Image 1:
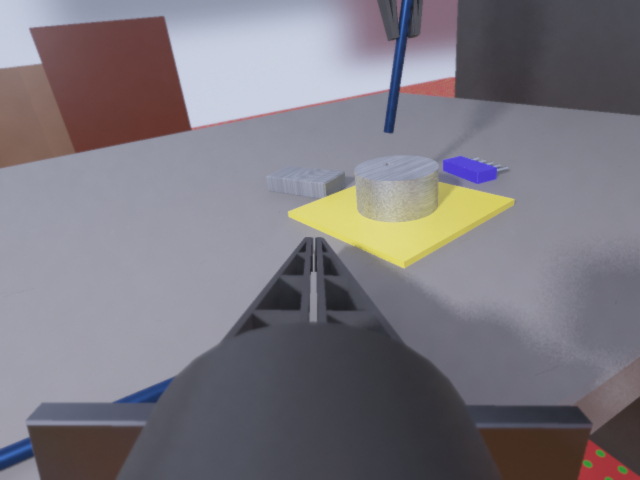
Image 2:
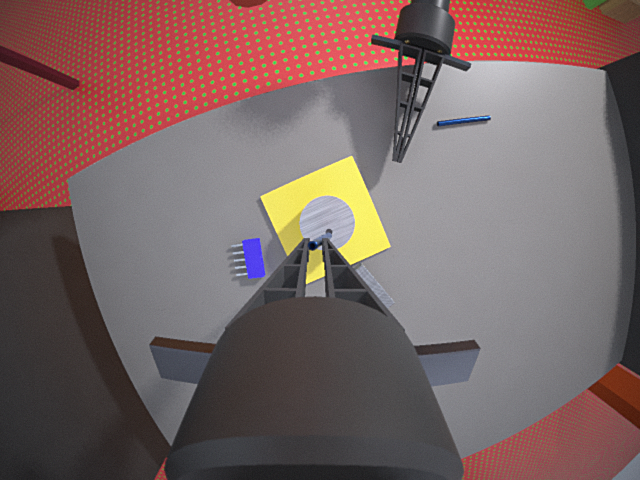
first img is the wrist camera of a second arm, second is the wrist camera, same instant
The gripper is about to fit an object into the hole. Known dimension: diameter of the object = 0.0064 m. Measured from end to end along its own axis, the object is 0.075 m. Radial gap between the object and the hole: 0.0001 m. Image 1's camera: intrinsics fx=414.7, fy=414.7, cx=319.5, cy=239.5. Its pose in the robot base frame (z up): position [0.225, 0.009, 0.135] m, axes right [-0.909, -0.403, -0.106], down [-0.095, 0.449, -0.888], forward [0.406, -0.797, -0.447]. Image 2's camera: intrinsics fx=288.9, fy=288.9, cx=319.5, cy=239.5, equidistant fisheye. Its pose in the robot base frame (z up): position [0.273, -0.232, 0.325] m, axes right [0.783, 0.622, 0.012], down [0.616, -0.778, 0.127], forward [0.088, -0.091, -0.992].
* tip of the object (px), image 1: [388, 132]
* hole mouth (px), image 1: [388, 164]
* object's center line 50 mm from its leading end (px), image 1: [400, 45]
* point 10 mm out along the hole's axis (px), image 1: [387, 149]
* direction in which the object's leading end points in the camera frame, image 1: [-0.07, 0.90, 0.44]
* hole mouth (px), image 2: [329, 232]
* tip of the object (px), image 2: [328, 236]
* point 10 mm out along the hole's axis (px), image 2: [329, 233]
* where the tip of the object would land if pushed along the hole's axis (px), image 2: [327, 233]
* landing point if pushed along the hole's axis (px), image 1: [389, 163]
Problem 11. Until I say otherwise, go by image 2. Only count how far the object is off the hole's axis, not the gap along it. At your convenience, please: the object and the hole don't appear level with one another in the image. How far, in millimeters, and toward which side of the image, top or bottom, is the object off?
Toward the bottom, 1.5 mm
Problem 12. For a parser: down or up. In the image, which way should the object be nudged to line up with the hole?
up
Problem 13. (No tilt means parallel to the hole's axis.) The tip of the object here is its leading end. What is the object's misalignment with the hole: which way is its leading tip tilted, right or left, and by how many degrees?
Right, 10 degrees
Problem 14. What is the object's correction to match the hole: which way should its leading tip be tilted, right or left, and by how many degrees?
Left, 10 degrees
